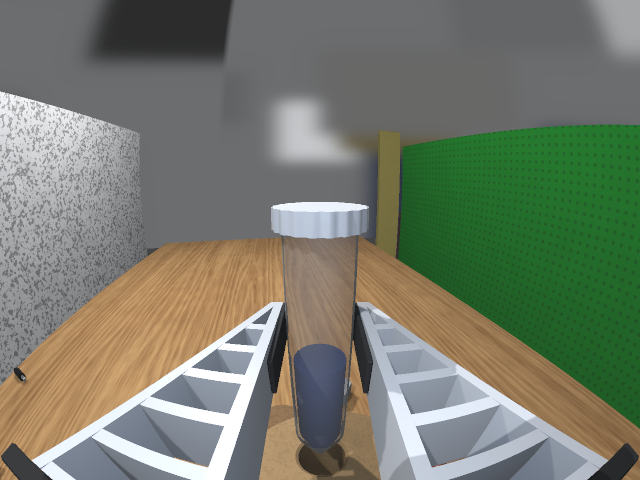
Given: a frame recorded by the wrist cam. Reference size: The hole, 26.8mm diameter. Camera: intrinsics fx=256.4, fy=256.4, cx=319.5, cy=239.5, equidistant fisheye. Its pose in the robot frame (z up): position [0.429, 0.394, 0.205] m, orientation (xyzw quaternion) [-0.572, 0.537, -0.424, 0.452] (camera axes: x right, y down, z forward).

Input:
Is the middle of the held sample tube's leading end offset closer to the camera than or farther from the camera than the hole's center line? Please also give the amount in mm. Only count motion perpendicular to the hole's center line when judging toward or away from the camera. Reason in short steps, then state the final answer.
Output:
Tip at [319, 449], hole at [322, 455]
Gap along the axis ≈ 1.7 mm
Pushed straight in, it lands at [319, 450]
Its miss has a component of 4.8 px farther from the camera
Scale that way ≈ 1.37 px/mm
Offset = 4.8 / 1.37 = 3.5 mm
Answer: 3.5 mm farther
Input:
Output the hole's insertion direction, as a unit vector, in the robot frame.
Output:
[0.00, 0.00, -1.00]
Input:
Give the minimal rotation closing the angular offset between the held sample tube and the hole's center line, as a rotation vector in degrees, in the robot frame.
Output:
[0, 0, 0]
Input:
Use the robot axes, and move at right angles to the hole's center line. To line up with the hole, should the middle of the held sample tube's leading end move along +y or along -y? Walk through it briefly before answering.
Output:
Move right ≈ 1.2 mm, along [0.06, -1.00, 0.00]
Move farther from the camera ≈ -3.5 mm, along [1.00, 0.06, 0.00]
y: 1.2 × -1.0 + -3.5 × 0.06 = -1.4 mm
Answer: -y
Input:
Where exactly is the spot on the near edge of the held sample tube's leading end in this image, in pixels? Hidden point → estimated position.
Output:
[319, 453]
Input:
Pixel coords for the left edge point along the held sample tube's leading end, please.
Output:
[314, 449]
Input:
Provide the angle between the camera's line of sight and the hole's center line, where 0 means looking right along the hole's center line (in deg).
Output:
28
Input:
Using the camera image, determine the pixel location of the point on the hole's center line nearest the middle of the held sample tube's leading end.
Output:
[322, 454]
